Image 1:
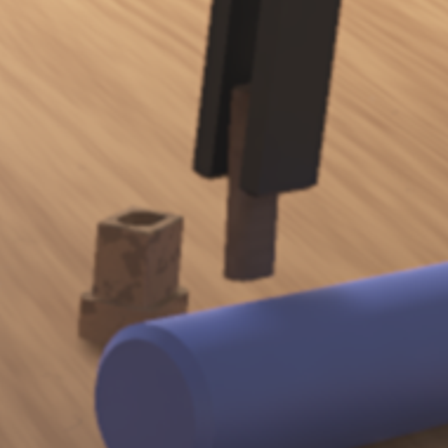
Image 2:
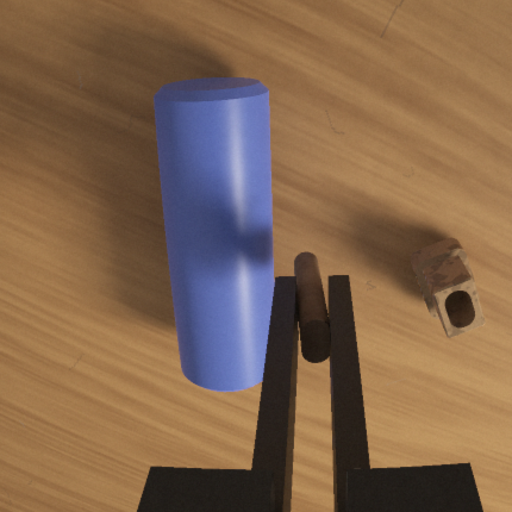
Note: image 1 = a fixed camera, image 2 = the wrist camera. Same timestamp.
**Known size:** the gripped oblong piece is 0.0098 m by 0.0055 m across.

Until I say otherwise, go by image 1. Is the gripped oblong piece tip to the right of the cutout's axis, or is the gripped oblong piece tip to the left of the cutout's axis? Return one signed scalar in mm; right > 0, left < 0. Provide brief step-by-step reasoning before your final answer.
Leading end at (248, 276), cutout at (141, 218)
Gap along the axis ≈ 1.9 mm
Pushed straight in, it lands at (247, 286)
Its miss has a component of 112.0 px right
Scale that way ≈ 5.91 px/mm
Offset = 112.0 / 5.91 = 19.0 mm
Answer: 19.0

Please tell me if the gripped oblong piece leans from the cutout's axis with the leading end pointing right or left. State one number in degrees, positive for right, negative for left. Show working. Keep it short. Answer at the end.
Leading end at (248, 276)
10 mm back along its center line: (251, 216)
If it were straight, that would be at (254, 216)
The difference has a component of 2.6 px left
At about 6.16 px/mm, that's 2.6 / 6.16 = 0.4 mm
Its tail end leans asin(0.4 / 10) = 2° that way, so its leading end points right
Answer: 2

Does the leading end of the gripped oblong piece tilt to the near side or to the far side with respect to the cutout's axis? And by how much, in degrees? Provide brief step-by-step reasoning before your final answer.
Leading end at (248, 276)
10 mm back along its center line: (251, 216)
If it were straight, that would be at (254, 216)
The difference has a component of 0.3 px to the far side
At about 1.61 px/mm, that's 0.3 / 1.61 = 0.2 mm
Its tail end leans asin(0.2 / 10) = 1° that way, so its leading end points to the near side
Answer: 1 deg to the near side

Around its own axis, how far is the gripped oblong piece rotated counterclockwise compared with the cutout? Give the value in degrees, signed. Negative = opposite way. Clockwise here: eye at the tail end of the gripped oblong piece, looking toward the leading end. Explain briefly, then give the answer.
Across its leading end, its midline runs from (236, 272) to (261, 279)
Matched to the cutout, that would run from (233, 273) to (264, 278)
So it's rolled about 21° clockwise
Answer: -21

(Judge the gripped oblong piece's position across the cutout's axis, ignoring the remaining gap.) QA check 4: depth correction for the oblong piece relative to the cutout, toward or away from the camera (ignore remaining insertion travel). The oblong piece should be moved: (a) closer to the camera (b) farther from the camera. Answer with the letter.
b
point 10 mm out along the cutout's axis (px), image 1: (145, 162)
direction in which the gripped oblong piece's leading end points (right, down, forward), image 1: [-0.06, 0.92, 0.38]
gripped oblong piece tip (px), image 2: (306, 270)
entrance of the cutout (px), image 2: (460, 309)
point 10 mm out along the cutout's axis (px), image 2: (470, 330)
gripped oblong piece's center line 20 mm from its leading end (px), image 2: (312, 312)
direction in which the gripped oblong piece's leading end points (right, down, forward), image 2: [-0.01, -0.38, 0.93]
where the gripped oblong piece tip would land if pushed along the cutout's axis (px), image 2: (306, 267)
